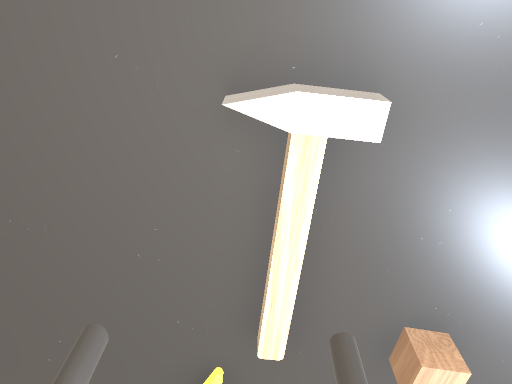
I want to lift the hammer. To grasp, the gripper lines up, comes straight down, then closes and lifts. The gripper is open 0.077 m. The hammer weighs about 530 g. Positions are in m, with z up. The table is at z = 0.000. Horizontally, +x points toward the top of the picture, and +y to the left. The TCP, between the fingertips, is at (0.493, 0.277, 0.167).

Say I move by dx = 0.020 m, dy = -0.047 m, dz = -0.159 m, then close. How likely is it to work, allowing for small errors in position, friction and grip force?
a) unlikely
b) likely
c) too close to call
c

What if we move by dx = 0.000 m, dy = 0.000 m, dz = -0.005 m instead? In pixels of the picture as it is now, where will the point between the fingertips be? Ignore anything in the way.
(220, 326)

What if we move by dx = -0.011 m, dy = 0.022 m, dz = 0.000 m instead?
(159, 357)
